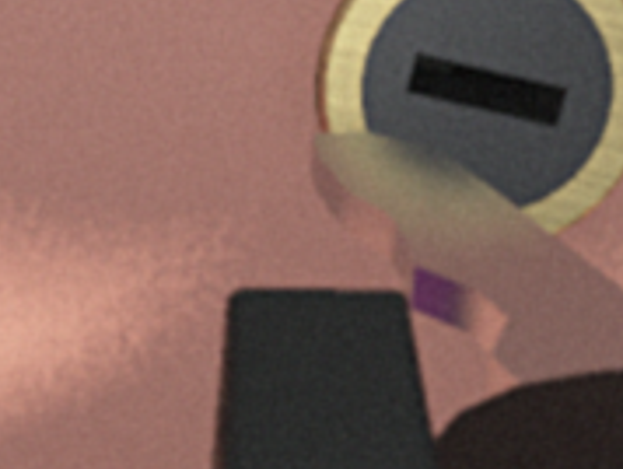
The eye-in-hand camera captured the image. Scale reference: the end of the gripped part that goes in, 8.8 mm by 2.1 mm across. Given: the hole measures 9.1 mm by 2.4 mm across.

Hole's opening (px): (486, 90)
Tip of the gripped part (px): (334, 151)
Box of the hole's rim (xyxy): [405, 51, 567, 128]
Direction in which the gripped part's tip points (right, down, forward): [-0.22, -0.28, 0.93]
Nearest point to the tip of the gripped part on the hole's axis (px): (525, 110)
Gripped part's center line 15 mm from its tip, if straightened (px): (383, 203)
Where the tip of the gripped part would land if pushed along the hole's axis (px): (312, 127)

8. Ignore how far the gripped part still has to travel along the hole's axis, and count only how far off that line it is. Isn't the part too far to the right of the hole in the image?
No

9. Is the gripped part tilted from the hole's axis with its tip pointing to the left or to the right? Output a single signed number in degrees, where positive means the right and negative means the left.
-14

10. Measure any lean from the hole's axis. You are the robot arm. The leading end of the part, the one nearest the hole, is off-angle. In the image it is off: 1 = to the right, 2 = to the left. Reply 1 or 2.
2

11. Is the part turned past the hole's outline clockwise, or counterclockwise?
counterclockwise

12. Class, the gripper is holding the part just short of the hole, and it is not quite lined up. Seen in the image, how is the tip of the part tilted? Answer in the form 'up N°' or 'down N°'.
up 10°

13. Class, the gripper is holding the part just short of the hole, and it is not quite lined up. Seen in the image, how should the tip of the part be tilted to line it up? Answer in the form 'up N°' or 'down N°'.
down 10°

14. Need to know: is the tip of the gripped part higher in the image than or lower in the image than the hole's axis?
Lower

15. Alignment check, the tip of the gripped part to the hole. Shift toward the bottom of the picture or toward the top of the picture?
Up
